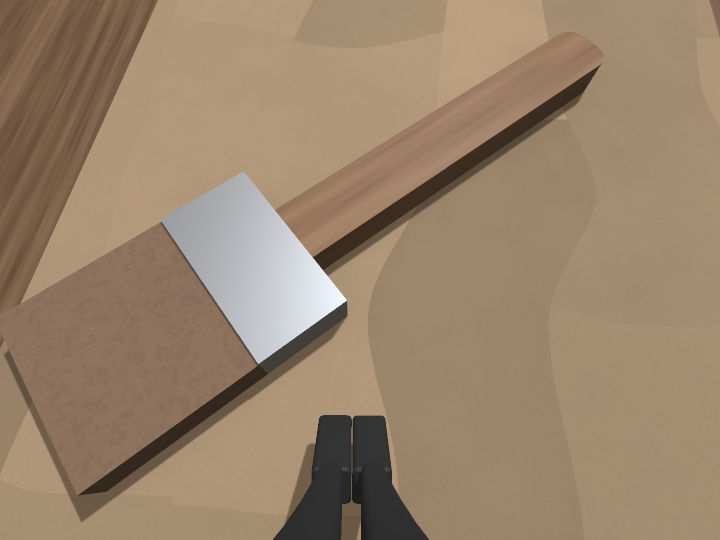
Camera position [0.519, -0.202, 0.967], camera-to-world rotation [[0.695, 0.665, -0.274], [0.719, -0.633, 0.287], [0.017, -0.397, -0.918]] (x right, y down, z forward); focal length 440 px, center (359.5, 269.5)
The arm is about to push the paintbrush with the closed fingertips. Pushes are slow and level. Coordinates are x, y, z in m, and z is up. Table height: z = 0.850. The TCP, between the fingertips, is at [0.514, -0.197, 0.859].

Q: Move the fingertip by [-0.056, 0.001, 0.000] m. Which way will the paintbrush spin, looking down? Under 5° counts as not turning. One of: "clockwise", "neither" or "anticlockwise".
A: clockwise
